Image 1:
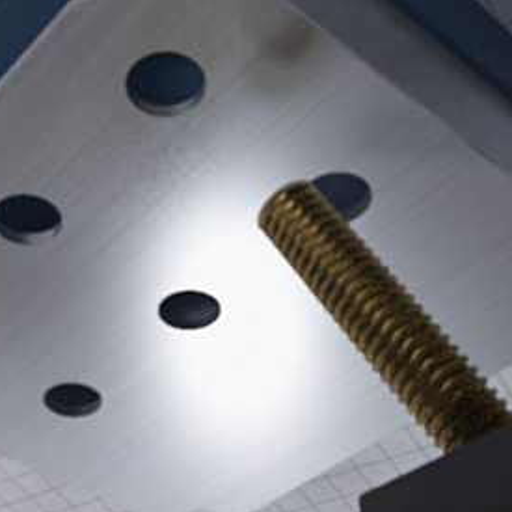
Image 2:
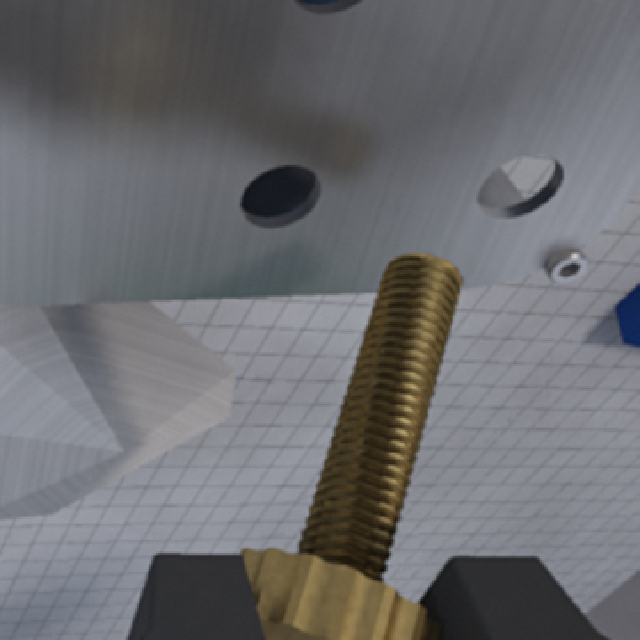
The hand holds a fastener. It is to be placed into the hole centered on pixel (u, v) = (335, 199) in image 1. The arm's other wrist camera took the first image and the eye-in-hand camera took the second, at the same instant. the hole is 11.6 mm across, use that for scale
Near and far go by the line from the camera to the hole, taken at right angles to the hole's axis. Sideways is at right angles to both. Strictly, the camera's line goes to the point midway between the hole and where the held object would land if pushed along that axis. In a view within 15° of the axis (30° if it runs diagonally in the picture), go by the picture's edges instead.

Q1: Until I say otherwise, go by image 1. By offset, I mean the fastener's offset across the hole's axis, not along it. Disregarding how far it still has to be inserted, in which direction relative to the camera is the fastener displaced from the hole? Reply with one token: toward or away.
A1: toward
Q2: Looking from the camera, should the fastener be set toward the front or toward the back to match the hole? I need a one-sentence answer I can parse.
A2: It should be set toward the back.
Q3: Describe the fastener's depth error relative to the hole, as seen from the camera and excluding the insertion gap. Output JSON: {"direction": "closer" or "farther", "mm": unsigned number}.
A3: {"direction": "closer", "mm": 14.8}
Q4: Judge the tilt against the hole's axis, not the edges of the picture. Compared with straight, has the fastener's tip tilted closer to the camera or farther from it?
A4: Closer to the camera.
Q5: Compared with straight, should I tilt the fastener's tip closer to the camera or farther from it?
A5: Farther from the camera.
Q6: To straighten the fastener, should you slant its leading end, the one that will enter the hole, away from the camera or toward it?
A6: away
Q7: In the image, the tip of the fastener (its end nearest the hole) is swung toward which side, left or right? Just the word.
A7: left
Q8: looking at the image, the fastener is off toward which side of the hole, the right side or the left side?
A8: the left side
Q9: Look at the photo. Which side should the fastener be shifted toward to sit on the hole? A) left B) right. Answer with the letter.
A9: B
